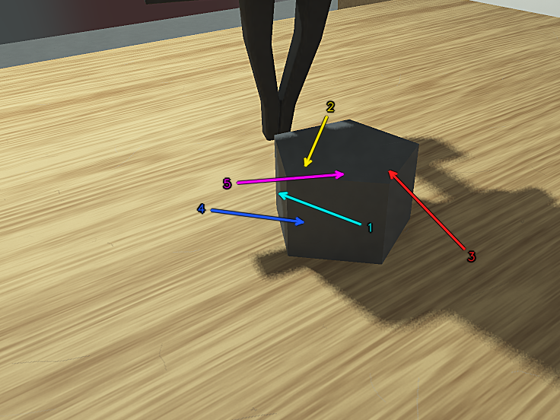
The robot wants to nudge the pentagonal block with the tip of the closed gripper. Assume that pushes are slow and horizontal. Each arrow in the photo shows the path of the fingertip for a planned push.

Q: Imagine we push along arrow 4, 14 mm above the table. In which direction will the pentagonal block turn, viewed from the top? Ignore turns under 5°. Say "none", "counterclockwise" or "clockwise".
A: counterclockwise
